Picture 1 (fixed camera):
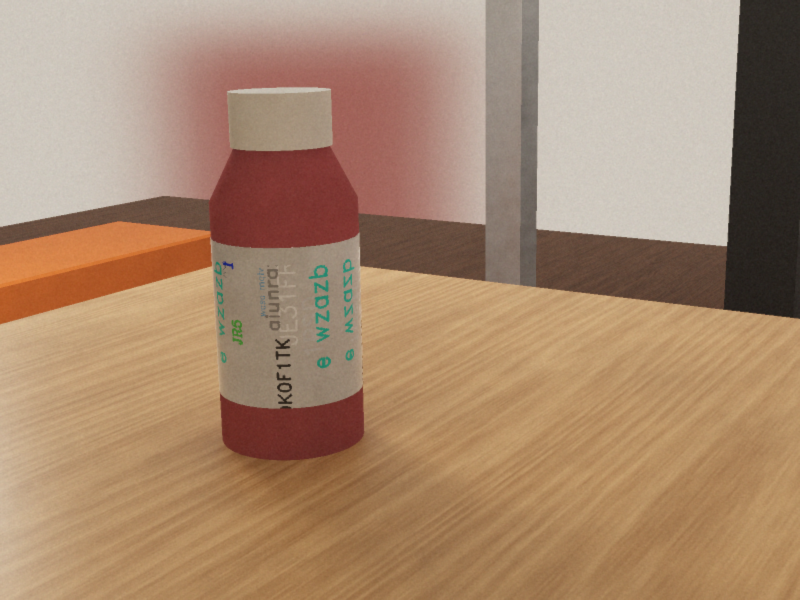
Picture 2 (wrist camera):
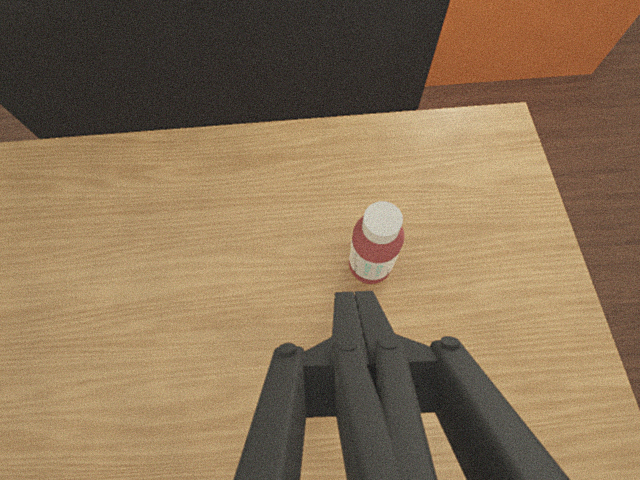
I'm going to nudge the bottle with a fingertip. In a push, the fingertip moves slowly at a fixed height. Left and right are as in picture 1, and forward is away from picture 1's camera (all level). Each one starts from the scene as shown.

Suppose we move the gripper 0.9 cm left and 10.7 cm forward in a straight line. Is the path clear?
Yes.

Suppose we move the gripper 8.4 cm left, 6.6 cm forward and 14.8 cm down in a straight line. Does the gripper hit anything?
Yes.

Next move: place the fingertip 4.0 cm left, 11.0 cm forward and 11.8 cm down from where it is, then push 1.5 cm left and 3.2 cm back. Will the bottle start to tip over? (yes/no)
yes

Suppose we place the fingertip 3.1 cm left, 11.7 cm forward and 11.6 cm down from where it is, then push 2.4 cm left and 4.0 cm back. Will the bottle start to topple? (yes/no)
yes

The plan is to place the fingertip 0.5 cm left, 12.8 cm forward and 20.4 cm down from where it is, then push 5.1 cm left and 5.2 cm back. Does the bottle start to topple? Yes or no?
No
